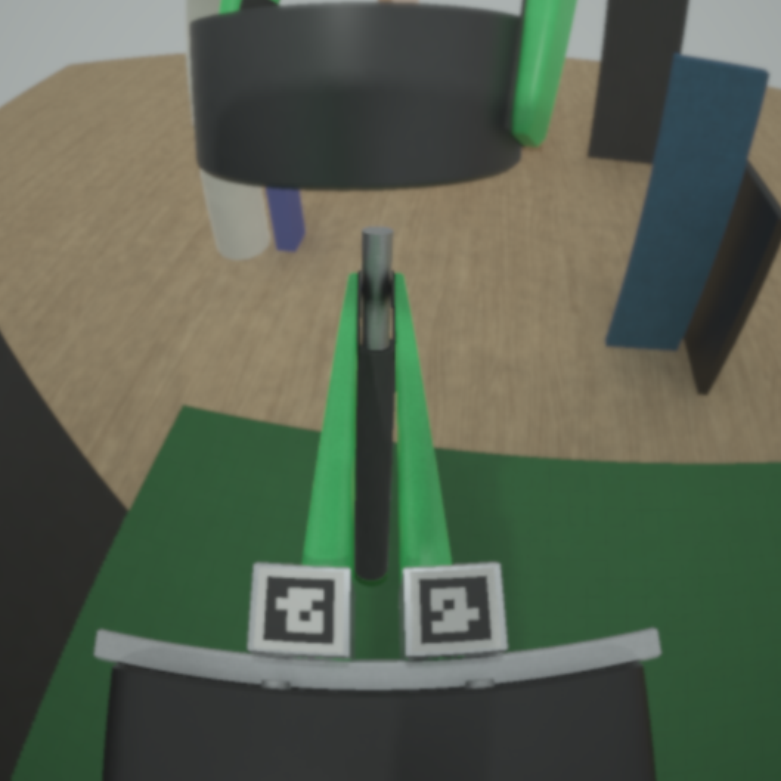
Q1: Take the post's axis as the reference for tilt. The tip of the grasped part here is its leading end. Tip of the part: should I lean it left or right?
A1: Left.
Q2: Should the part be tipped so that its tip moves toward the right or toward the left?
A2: Its tip should move toward the left.
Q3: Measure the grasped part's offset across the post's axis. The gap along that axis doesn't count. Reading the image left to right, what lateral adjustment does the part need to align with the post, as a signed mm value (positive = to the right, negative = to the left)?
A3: +4 mm
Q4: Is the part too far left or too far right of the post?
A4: left
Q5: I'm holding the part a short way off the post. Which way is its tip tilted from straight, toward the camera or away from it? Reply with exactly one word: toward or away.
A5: away
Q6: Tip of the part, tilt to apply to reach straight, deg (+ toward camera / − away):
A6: 3°
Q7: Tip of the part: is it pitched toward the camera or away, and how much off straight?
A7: Away, 3°
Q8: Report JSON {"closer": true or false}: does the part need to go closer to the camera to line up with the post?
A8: {"closer": false}
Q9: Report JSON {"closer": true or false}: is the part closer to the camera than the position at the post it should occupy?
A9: {"closer": true}
